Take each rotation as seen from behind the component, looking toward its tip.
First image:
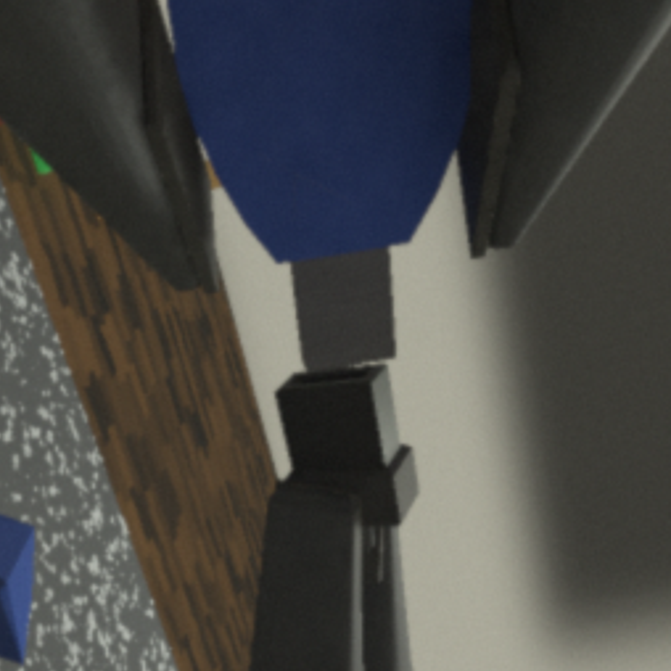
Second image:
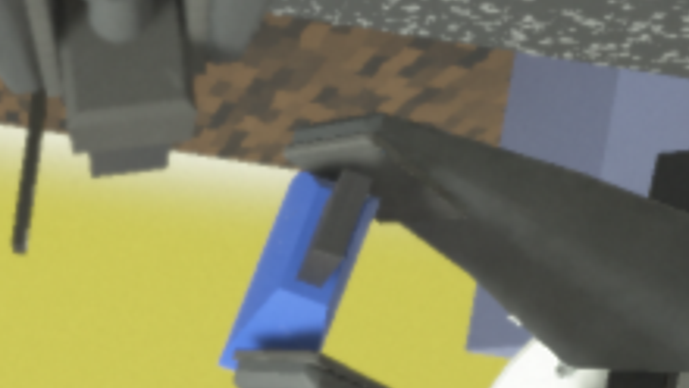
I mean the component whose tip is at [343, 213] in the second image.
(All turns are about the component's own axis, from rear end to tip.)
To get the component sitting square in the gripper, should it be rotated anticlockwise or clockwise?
clockwise
